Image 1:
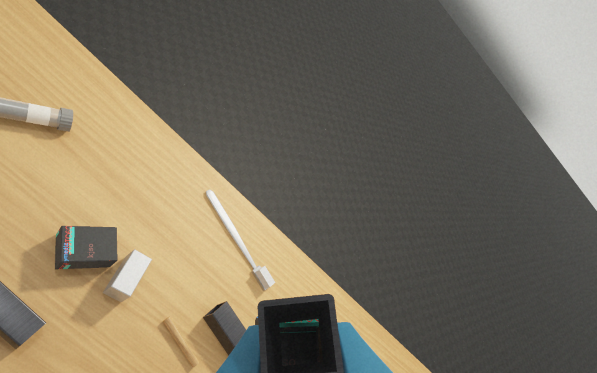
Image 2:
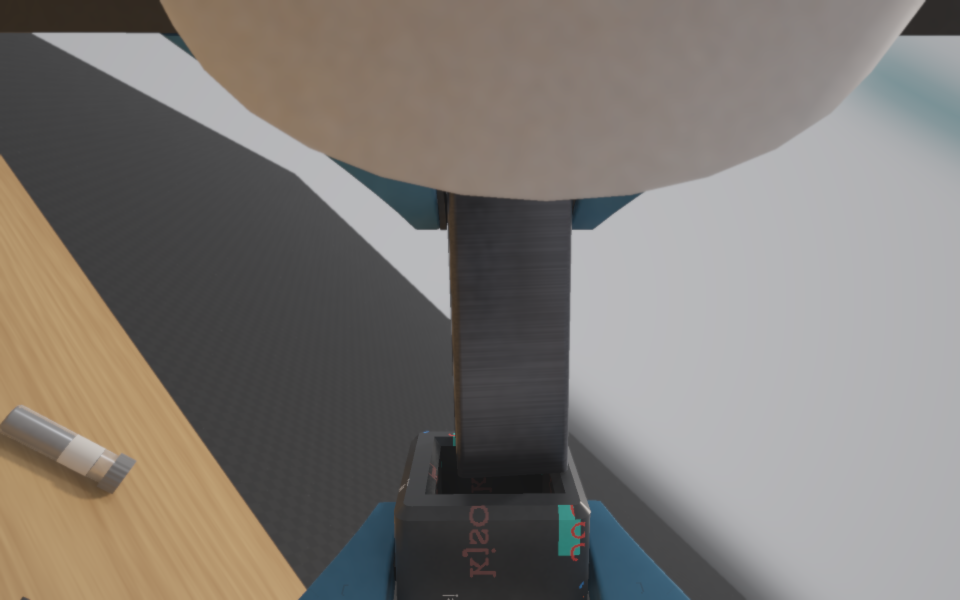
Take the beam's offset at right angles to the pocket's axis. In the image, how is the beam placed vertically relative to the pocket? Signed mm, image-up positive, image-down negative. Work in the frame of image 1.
+4.1 mm
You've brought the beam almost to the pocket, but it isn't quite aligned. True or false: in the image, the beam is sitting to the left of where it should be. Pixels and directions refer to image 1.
False
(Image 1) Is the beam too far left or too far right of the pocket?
right
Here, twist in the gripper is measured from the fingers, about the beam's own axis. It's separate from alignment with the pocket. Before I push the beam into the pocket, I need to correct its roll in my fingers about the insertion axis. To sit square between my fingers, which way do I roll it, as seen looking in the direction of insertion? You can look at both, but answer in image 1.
Clockwise
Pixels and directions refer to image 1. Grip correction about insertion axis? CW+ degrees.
+3.6°
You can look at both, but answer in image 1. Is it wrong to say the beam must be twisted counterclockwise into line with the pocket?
Yes
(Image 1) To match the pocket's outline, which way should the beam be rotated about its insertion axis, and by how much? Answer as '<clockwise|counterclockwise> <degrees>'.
clockwise 3.6
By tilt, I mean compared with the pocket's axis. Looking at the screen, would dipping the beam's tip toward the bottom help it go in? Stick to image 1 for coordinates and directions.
Yes
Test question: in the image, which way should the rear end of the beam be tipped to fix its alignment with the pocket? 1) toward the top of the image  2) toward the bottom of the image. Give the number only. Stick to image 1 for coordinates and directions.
1
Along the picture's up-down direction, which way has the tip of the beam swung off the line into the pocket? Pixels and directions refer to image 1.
Upward
